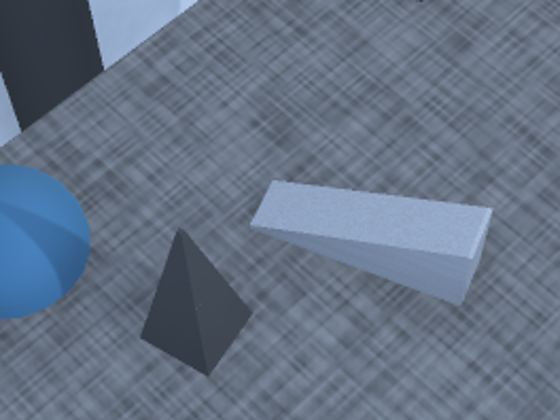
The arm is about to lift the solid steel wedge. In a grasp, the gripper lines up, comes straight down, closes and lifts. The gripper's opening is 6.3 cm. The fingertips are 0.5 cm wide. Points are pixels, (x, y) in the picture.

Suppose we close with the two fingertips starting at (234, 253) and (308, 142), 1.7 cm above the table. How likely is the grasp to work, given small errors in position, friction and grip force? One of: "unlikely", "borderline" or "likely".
unlikely
